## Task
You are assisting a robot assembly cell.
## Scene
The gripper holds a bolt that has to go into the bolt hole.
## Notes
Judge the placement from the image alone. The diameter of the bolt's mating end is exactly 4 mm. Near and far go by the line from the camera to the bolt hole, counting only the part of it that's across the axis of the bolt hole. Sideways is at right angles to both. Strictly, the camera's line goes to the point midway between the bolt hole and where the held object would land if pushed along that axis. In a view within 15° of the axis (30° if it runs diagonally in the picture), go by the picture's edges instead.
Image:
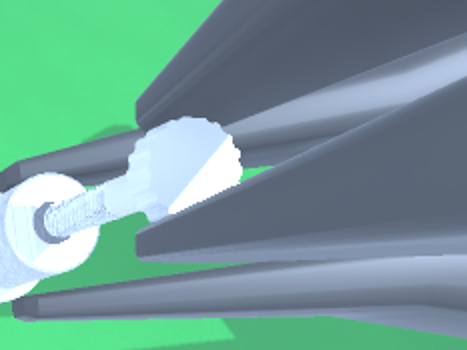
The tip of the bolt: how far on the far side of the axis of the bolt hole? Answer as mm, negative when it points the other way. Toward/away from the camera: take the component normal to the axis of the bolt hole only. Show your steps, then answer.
Tip at (58, 220), bolt hole at (54, 222)
Gap along the axis ≈ 0.3 mm
Pushed straight in, it lands at (57, 221)
Its miss has a component of 3.8 px away from the camera
Scale that way ≈ 8.23 px/mm
Offset = 3.8 / 8.23 = 0.5 mm
So: 0.5
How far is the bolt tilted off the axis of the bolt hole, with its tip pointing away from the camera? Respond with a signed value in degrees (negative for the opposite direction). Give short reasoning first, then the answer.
If it were straight, the bolt would be seen about 26° from end-on
It's seen about 29° from end-on
Its back end leans 29 - 26 = 3° away from the camera, so its tip points towards the camera
So: -3
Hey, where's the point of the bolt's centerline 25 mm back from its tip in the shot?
(193, 169)
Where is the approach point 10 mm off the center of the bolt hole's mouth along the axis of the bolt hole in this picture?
(93, 205)
